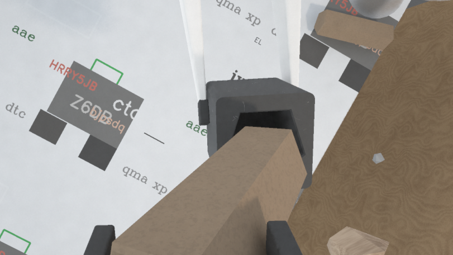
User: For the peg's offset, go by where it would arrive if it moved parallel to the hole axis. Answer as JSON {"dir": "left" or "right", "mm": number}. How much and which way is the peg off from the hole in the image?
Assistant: {"dir": "left", "mm": 1.3}
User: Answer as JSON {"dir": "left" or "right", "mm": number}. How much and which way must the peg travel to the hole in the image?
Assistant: {"dir": "right", "mm": 1.3}
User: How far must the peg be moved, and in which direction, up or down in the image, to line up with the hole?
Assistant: 1.8 mm up
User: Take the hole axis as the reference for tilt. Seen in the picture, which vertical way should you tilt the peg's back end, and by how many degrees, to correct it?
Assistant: Up, 2°
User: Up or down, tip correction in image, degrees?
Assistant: Down 2°
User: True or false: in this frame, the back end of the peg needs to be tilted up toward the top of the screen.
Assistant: True
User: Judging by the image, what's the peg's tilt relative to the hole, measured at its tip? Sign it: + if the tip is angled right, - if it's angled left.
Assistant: 31°
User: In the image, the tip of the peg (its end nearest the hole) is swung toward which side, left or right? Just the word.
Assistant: right
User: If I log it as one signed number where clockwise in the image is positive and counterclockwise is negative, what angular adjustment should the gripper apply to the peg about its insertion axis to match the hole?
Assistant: 2°
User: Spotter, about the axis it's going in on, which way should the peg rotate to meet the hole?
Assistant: Clockwise
